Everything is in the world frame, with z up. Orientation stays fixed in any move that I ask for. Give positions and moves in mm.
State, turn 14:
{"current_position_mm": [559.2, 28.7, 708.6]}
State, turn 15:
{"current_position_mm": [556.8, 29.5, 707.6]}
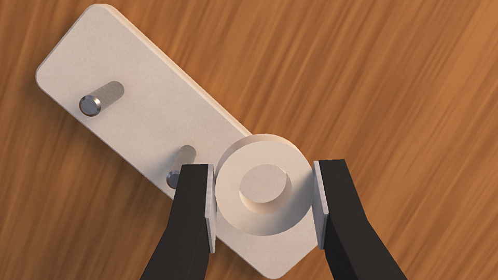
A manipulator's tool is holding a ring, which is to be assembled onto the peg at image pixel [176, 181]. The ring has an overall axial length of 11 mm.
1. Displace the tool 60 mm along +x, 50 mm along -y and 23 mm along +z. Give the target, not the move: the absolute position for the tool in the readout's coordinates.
[616.8, -20.5, 730.6]

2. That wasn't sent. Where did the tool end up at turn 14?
[559.2, 28.7, 708.6]
